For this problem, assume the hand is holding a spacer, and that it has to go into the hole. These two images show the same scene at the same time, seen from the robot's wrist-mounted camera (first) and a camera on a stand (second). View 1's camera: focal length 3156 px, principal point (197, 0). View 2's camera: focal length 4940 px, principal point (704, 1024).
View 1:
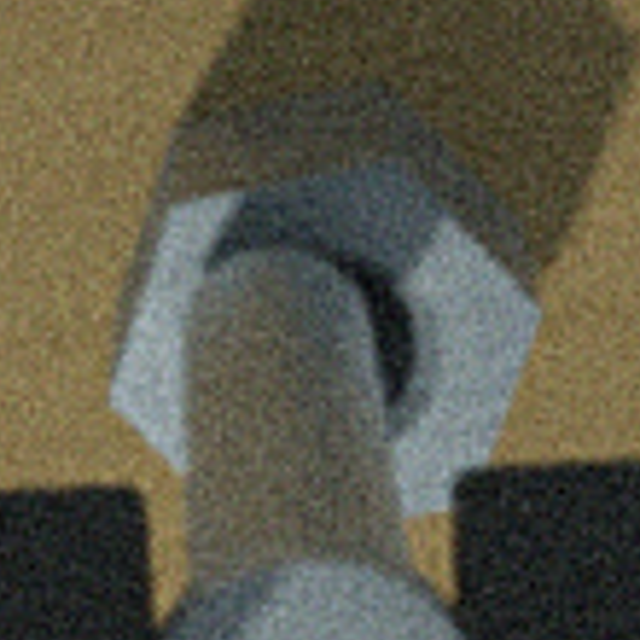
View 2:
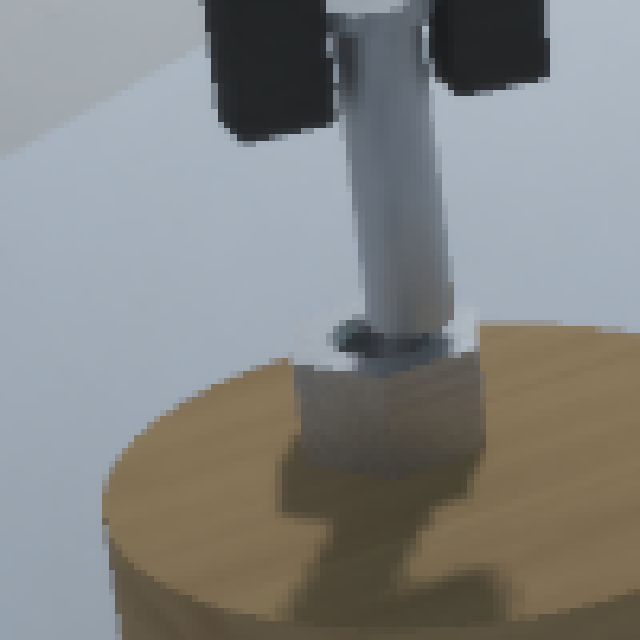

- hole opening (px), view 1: (324, 357)
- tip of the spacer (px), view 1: (274, 336)
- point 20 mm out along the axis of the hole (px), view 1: (341, 578)
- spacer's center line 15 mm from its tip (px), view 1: (290, 488)
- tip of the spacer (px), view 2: (411, 317)
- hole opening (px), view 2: (384, 334)
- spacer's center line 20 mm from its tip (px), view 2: (387, 116)
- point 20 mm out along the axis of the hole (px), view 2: (363, 132)
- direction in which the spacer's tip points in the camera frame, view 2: [0.08, 0.83, 0.55]
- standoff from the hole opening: 2.0 mm
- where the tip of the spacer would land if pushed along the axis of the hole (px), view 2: (413, 336)
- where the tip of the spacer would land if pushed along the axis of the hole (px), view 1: (274, 317)
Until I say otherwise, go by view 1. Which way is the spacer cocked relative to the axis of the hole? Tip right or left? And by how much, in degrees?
1° left
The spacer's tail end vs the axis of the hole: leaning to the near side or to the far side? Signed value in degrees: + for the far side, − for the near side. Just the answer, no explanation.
-1
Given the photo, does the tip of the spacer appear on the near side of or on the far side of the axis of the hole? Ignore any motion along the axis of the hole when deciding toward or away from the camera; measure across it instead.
near side
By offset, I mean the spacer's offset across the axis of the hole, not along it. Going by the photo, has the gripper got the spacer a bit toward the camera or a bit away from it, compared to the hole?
A bit toward the camera, 2.1 mm.
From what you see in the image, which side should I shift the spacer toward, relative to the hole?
The right
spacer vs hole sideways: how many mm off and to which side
2.1 mm, left
